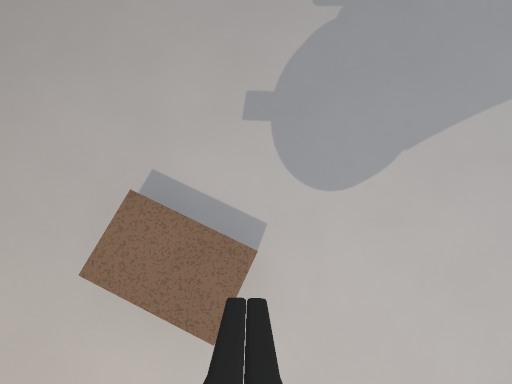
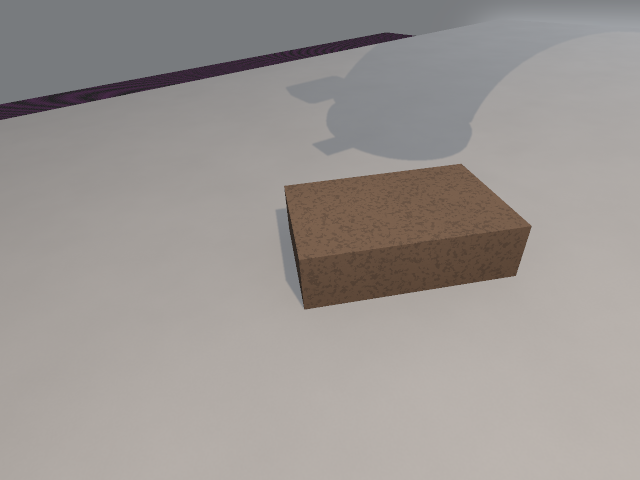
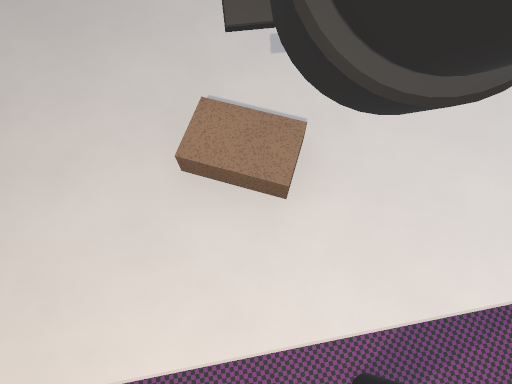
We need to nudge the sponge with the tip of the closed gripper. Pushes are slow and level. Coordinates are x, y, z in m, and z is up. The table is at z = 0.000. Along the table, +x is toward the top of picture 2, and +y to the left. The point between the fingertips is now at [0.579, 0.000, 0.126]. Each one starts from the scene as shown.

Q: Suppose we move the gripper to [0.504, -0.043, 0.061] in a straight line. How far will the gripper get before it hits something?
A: All the way

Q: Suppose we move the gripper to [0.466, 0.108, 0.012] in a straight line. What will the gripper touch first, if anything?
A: Nothing

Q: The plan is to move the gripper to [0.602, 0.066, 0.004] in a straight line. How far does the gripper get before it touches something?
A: About 0.112 m
